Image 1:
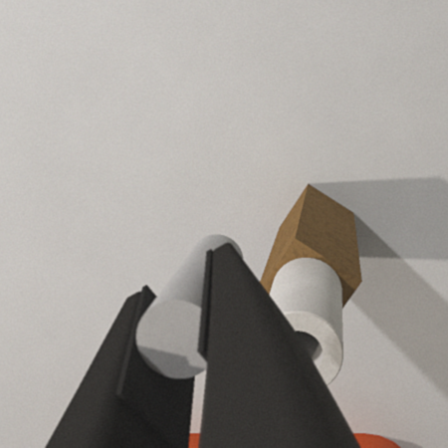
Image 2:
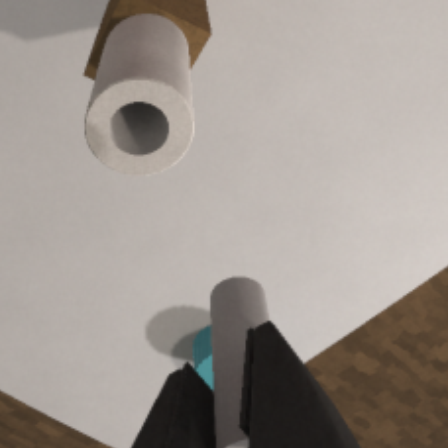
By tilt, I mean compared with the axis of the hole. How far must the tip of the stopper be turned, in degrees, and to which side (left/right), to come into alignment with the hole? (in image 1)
2.0 degrees, right
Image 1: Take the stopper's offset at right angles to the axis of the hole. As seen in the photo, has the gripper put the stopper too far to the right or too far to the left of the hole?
It has put it too far to the left.
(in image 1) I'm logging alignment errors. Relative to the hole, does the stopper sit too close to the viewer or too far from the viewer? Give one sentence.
It sits too close to the viewer.
